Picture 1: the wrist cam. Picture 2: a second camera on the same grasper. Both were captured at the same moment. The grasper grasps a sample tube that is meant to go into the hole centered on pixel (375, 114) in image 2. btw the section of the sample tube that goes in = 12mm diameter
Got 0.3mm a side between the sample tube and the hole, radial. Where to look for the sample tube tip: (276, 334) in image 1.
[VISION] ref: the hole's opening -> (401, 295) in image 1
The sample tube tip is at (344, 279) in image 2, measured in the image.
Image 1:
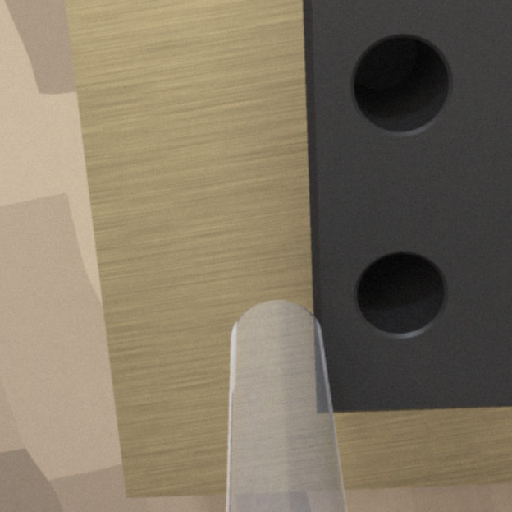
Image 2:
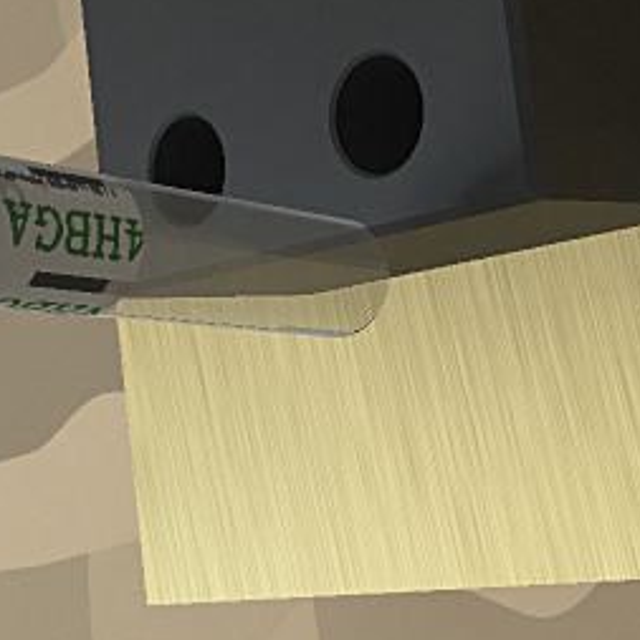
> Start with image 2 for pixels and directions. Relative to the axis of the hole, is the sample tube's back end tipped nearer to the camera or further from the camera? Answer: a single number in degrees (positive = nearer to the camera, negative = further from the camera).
8
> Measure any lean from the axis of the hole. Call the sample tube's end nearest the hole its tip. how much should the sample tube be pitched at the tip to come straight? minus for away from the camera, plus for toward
+8°
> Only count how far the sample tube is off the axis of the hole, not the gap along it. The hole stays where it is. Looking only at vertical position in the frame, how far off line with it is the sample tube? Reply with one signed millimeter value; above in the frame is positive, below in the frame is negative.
-17 mm
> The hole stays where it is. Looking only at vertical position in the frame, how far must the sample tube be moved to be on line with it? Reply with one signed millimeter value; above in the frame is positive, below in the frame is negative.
+17 mm
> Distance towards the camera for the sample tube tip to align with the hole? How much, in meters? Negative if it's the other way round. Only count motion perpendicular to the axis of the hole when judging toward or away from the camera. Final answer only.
-0.005
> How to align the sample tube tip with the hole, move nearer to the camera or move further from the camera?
further
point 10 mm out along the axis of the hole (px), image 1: (409, 328)
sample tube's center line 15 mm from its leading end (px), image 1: (280, 411)
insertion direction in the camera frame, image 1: [-0.03, -0.30, 0.95]
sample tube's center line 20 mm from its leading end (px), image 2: (217, 261)
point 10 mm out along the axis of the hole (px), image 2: (307, 108)
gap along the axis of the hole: 0.009 m
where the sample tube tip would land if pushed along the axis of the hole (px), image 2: (401, 278)
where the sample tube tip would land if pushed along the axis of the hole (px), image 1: (278, 306)
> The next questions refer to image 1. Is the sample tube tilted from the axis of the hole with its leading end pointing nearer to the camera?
yes
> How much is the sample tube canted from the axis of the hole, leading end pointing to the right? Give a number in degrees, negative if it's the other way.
-3
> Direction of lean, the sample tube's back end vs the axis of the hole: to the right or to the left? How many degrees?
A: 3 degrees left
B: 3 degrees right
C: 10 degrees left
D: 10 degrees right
B
